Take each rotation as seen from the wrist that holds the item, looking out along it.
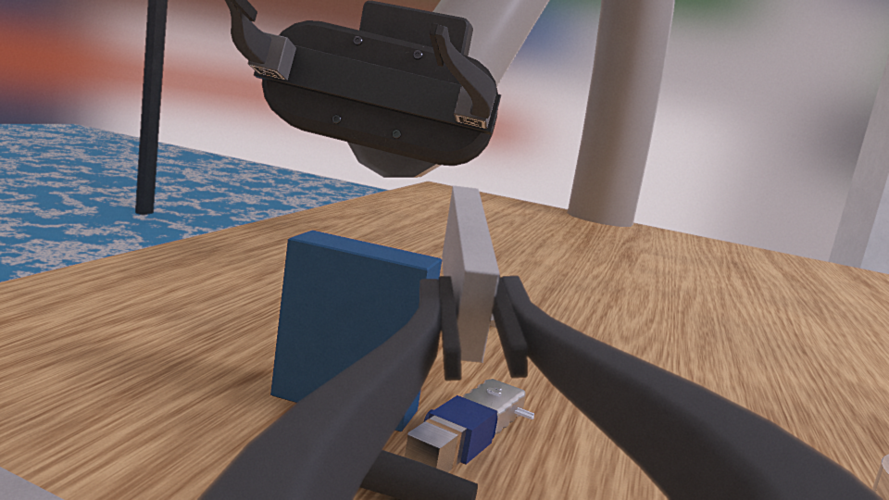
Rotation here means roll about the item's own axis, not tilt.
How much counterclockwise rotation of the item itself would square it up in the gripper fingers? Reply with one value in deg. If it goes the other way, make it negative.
10
